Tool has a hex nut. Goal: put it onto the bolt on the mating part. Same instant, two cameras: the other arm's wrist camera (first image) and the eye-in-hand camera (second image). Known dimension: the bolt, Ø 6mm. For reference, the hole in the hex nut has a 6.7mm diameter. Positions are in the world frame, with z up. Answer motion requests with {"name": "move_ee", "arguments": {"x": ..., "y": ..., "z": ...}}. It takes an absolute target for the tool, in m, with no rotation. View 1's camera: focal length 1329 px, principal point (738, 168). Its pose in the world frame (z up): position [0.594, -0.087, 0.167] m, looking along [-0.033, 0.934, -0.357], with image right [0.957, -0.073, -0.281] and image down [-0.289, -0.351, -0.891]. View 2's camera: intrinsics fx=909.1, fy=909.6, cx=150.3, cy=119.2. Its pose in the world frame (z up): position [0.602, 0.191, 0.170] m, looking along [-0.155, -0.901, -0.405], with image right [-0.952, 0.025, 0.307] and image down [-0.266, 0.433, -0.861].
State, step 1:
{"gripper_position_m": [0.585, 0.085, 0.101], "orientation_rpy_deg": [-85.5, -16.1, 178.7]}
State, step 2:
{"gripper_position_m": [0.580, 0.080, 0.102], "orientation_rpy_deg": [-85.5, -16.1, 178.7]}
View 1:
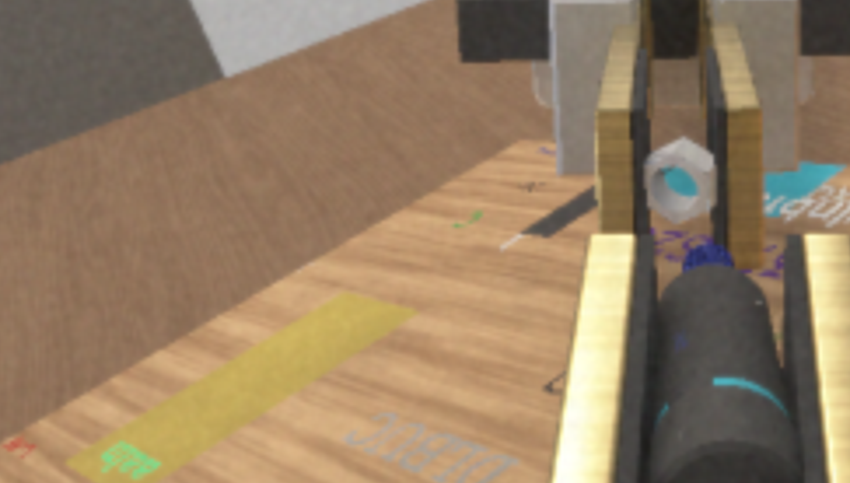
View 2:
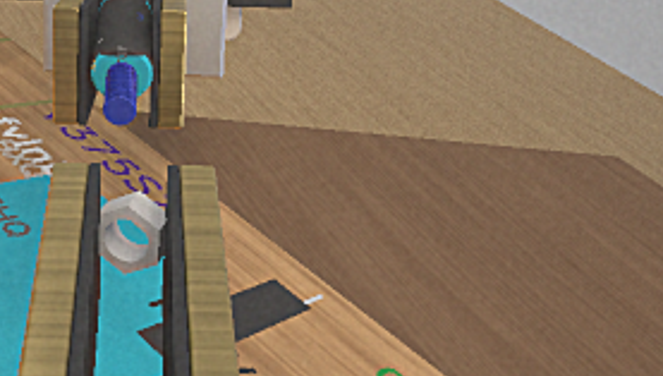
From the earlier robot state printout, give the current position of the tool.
[0.580, 0.080, 0.102]
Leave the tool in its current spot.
{"name": "move_ee", "arguments": {"x": 0.580, "y": 0.080, "z": 0.102}}
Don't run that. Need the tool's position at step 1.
[0.585, 0.085, 0.101]
